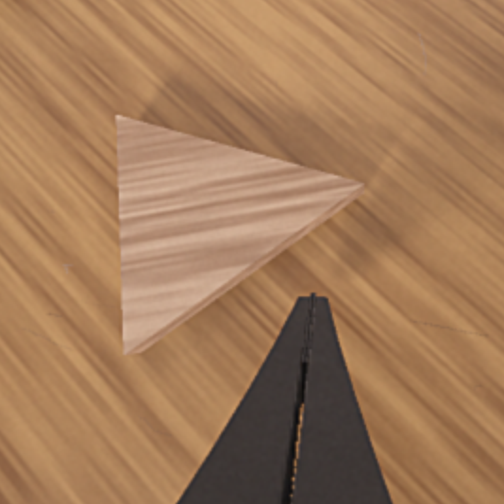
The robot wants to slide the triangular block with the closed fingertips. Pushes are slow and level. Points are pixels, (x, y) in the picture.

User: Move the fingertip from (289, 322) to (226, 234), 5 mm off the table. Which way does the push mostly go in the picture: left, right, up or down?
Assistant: up

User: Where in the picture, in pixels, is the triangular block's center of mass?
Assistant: (208, 215)

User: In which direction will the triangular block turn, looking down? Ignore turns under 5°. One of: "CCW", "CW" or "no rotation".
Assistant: no rotation
